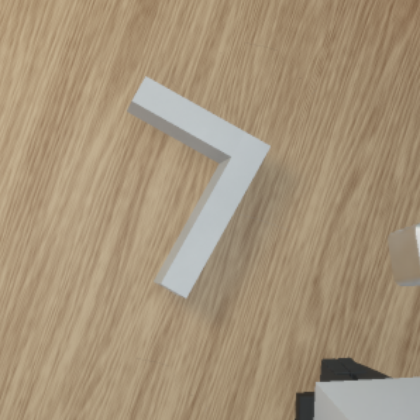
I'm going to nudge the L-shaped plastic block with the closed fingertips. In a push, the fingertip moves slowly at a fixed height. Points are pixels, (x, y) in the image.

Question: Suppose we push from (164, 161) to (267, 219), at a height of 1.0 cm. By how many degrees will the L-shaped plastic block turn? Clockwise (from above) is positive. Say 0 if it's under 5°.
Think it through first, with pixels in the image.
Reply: In the image, it goes mostly right.
The center of mass is at (199, 178).
The push's line passes through the center of mass.
Pushing right, through the center of mass, slides it with almost no turn.
Answer: 0
